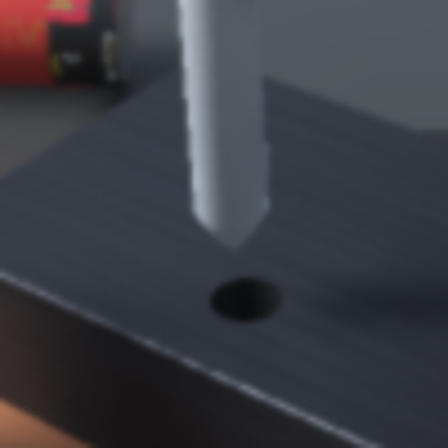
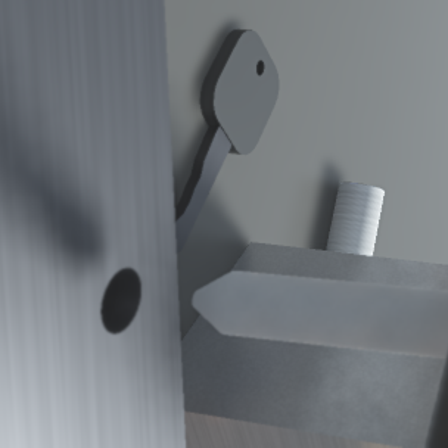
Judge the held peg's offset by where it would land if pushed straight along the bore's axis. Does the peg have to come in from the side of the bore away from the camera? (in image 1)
No
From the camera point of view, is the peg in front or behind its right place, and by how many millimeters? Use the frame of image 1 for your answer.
In front, 2.6 mm
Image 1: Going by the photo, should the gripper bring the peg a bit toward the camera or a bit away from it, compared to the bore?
A bit away from the camera, 2.6 mm.
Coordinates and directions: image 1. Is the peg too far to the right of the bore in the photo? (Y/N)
N
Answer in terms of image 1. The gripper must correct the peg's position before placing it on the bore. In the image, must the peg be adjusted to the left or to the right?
To the right
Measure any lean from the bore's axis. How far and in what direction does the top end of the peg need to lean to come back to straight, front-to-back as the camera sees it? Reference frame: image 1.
2° away from the camera
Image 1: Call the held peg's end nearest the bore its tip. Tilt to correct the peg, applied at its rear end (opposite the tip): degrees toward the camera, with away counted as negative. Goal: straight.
-2°
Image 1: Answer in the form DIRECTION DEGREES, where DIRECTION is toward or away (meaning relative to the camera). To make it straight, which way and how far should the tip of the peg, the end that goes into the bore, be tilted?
toward 2
